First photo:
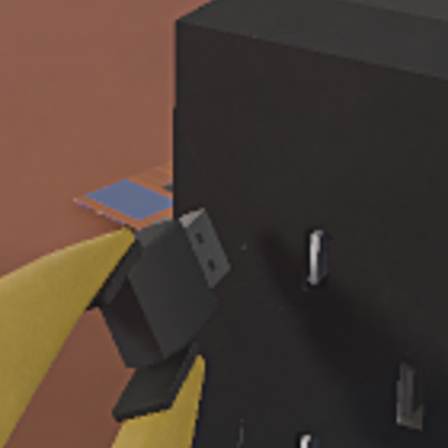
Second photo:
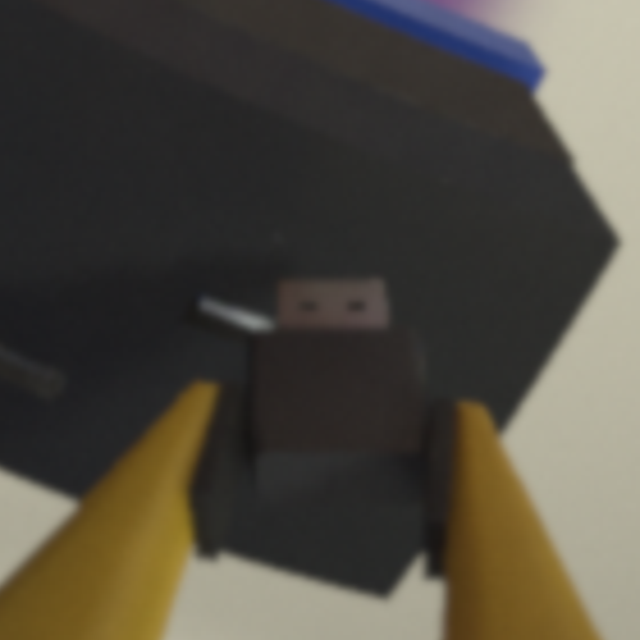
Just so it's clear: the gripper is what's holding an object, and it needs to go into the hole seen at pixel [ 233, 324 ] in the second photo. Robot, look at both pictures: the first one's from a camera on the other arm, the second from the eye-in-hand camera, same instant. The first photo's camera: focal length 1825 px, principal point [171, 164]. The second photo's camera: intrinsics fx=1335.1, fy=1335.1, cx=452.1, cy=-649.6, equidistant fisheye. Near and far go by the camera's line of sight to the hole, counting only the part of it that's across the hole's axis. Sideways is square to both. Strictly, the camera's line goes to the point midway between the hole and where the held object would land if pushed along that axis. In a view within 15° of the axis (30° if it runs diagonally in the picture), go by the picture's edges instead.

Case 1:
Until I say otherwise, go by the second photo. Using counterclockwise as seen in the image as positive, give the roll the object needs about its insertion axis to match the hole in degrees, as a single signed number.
-26.5
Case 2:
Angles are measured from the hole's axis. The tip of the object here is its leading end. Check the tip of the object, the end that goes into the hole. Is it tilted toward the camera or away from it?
Toward the camera
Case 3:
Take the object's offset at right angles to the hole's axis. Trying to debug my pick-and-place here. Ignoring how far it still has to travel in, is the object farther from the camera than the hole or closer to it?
Closer
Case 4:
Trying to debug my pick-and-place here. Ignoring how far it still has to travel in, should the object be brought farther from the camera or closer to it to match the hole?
Farther
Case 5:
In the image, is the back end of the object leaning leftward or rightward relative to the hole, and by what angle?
Leftward, 3.0°
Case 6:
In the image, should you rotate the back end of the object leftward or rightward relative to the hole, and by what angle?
Rightward, 3.0°
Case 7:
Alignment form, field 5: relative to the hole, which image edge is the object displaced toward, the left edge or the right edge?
Right edge
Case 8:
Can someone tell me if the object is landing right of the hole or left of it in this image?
It's landing right of it.
